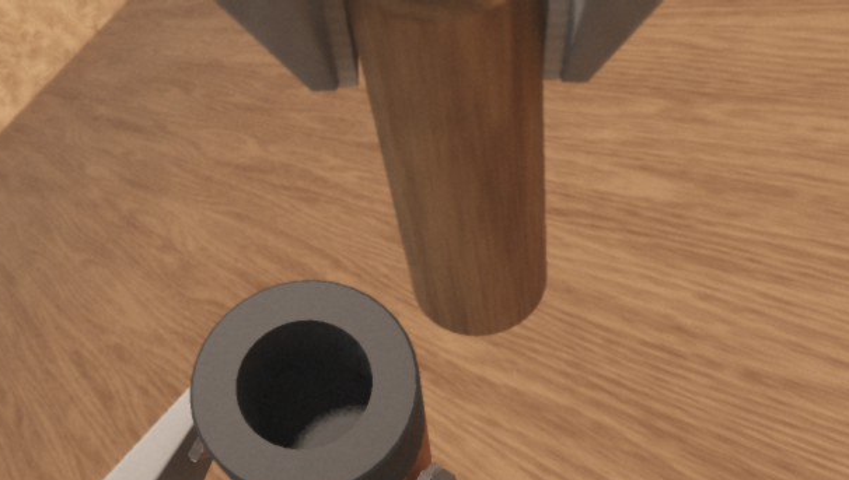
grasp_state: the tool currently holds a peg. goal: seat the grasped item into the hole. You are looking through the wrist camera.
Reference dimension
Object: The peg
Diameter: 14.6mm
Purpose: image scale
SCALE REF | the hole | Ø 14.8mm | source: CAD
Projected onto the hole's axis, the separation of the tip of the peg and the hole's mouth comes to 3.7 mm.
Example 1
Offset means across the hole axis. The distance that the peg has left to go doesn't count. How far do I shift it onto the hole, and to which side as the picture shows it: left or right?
20.7 mm to the left
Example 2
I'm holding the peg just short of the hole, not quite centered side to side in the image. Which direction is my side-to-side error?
Rightward.
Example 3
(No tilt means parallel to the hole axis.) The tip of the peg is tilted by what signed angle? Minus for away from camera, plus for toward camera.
+9°
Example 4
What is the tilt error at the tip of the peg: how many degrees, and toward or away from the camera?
9° toward the camera
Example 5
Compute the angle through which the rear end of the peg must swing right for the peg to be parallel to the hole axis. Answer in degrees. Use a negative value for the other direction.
2
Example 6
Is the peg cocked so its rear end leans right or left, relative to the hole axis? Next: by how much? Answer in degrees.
left, 2°
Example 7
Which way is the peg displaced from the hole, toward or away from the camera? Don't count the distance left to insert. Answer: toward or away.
away
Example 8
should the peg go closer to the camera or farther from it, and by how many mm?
closer to the camera, 6.3 mm
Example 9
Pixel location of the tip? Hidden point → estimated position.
(479, 281)
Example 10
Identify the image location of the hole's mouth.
(304, 383)
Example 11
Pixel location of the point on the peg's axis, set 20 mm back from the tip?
(465, 165)
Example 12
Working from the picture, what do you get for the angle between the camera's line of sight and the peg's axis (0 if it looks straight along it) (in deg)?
32°
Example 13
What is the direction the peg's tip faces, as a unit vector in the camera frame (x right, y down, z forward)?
[0.08, 0.49, 0.87]
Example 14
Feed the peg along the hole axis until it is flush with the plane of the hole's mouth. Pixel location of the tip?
(479, 295)
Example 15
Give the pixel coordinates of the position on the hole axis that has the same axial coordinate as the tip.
(299, 371)
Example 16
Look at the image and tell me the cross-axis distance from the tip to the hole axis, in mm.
21.7 mm
